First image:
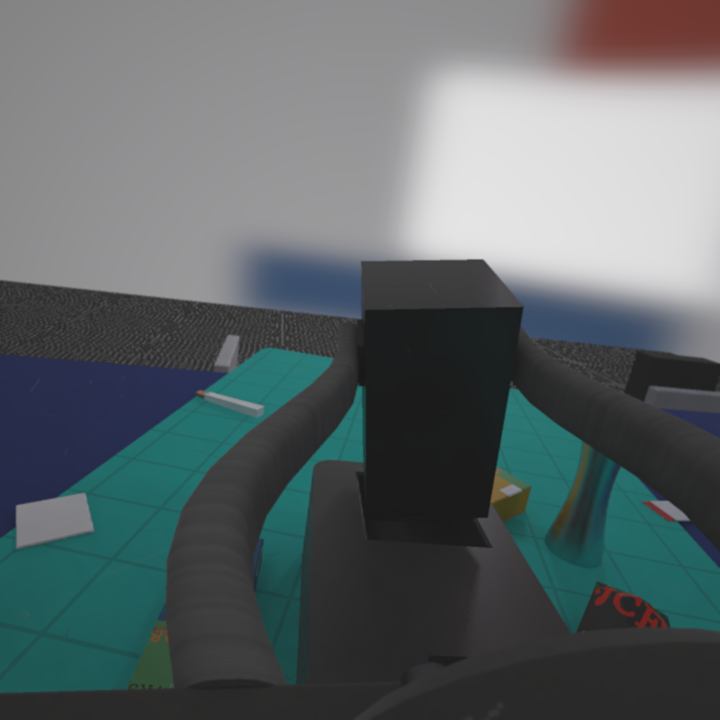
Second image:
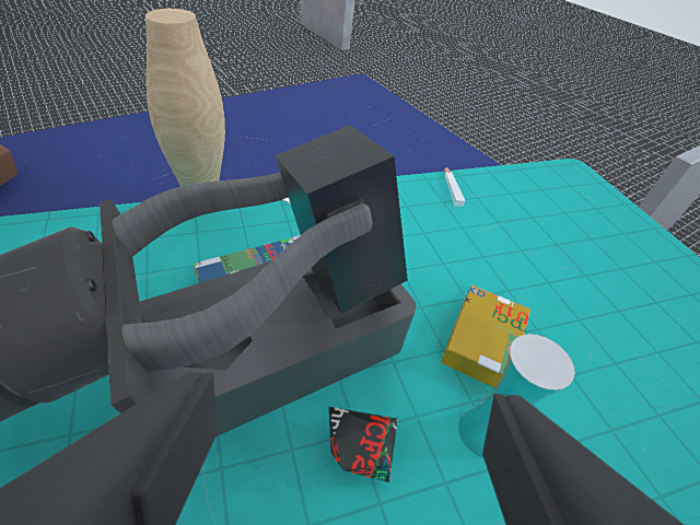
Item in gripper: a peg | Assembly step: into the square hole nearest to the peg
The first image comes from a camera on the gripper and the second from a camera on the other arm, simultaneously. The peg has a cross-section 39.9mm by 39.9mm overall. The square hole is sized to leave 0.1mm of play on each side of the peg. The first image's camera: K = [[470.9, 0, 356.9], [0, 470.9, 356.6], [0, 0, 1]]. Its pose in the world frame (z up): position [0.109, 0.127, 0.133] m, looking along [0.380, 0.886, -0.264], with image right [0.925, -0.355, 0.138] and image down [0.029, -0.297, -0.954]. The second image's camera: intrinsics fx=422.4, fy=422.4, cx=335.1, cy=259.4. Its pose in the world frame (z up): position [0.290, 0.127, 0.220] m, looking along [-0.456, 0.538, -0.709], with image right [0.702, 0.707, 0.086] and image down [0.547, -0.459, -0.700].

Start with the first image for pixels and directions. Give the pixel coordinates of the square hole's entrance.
[416, 505]
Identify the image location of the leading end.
[418, 476]
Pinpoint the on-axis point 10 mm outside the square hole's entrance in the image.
[421, 481]
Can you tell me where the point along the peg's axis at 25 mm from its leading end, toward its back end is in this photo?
[422, 420]
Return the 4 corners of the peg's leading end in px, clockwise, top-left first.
[362, 442], [461, 440], [487, 517], [366, 520]
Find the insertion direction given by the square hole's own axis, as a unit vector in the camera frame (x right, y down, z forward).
[-0.14, 0.95, 0.26]
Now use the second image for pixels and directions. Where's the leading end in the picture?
[357, 274]
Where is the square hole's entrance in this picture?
[350, 288]
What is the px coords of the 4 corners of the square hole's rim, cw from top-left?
[302, 275], [362, 255], [399, 302], [335, 327]
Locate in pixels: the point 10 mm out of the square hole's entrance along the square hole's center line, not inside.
[352, 276]
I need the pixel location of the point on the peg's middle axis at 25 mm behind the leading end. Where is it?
[350, 240]
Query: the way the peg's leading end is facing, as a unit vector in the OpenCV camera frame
[0.19, 0.72, 0.67]
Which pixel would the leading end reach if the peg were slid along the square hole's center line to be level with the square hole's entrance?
[355, 286]
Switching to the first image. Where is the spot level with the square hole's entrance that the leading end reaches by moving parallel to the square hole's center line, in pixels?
[414, 500]
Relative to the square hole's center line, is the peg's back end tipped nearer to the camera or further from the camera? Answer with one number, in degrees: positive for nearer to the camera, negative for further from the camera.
15
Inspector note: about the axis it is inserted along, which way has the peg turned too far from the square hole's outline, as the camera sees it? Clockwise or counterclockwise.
clockwise
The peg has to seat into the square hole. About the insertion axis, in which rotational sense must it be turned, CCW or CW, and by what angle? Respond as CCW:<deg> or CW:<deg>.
CCW:3
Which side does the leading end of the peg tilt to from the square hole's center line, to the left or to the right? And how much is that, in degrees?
5° right
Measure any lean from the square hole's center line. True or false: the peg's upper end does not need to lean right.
false
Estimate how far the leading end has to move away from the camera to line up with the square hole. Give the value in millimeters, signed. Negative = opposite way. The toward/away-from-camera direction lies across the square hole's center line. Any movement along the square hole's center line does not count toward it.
-3.4
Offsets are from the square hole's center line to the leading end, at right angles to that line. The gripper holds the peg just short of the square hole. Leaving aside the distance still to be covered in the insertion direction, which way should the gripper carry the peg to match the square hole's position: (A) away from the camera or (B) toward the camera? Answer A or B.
B
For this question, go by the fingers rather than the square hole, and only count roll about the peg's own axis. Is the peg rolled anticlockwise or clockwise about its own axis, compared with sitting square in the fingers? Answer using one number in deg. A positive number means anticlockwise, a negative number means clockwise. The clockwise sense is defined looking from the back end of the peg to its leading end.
0
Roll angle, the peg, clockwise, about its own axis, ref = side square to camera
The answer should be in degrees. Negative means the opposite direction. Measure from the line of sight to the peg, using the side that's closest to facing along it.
-10
